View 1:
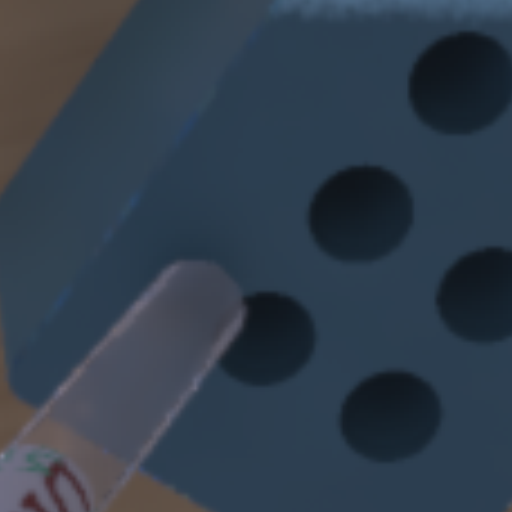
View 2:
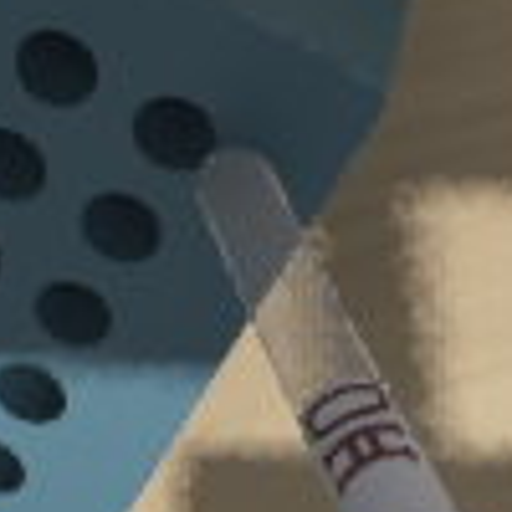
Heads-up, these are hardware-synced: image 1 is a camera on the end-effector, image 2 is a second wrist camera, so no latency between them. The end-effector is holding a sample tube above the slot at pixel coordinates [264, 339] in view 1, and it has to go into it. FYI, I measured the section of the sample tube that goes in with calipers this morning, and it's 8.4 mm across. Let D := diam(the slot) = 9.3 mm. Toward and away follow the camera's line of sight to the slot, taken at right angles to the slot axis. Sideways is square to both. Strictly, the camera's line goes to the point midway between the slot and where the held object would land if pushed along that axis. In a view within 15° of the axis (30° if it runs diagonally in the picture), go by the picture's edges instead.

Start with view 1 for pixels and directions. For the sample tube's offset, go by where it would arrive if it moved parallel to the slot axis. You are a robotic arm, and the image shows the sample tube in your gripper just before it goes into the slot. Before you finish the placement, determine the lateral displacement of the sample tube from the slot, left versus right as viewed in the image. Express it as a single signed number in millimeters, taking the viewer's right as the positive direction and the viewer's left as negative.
-4.0 mm

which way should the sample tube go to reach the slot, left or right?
right

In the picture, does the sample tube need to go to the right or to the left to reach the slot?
It needs to go to the right.

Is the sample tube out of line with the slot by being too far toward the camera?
Yes

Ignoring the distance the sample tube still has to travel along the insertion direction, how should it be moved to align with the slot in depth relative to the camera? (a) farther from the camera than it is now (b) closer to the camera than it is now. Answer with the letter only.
a

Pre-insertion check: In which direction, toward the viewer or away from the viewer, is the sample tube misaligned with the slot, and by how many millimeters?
Toward the viewer, 6.5 mm

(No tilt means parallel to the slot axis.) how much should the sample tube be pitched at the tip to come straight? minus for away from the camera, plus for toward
+10°

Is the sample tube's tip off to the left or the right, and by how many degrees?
The right, 22°
